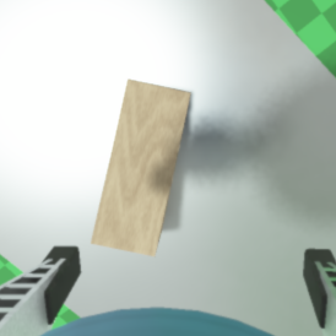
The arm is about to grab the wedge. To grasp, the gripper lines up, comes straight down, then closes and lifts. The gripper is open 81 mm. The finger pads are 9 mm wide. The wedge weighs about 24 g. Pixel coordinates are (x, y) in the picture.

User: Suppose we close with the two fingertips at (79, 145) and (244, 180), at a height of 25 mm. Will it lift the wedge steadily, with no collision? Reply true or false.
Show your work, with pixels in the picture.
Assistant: Way in: clear.
Between the pads: nothing. They close 12 mm short of it.
Answer: false
